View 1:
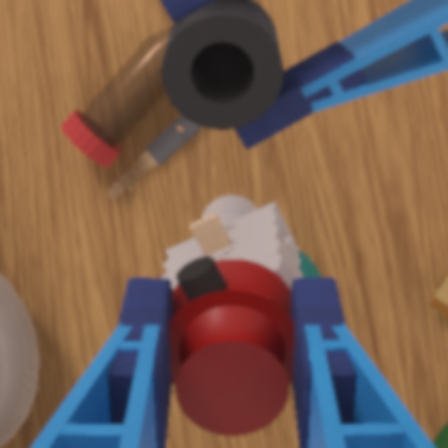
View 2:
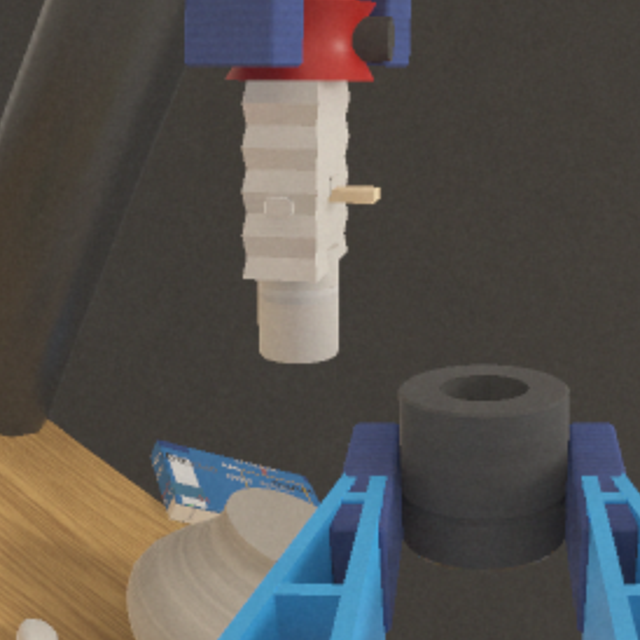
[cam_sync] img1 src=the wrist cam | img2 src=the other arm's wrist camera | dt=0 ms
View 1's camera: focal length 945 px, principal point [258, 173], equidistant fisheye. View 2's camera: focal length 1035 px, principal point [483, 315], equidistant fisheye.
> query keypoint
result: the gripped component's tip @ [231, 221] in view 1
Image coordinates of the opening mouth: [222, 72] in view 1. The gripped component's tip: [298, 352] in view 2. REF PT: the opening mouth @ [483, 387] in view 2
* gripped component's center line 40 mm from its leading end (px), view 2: [299, 95]
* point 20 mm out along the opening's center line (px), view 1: [221, 103]
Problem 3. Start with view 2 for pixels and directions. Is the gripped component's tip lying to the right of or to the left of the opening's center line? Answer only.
left
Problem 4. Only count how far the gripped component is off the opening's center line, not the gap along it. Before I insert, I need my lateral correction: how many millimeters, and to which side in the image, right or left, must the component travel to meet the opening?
27.7 mm, right
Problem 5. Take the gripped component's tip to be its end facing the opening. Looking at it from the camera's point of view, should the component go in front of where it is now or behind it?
front
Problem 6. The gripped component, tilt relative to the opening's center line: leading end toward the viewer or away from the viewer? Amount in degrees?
away, 1°
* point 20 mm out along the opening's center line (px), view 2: [483, 249]
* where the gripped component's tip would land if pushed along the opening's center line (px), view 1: [231, 219]
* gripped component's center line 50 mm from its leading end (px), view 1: [232, 340]
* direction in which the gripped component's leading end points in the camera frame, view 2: [-0.04, 0.97, 0.24]
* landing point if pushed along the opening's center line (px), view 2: [299, 360]
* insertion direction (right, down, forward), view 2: [0.00, 0.97, 0.23]
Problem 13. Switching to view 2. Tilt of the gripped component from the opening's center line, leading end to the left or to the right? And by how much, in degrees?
left, 2°
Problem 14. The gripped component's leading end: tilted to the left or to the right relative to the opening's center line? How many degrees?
left, 2°
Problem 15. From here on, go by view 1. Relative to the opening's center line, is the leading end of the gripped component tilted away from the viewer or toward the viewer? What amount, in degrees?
away, 2°
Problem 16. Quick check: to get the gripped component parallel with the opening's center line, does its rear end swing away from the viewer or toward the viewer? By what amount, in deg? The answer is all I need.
away, 2°
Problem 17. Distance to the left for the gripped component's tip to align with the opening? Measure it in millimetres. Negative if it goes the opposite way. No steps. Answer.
2.2
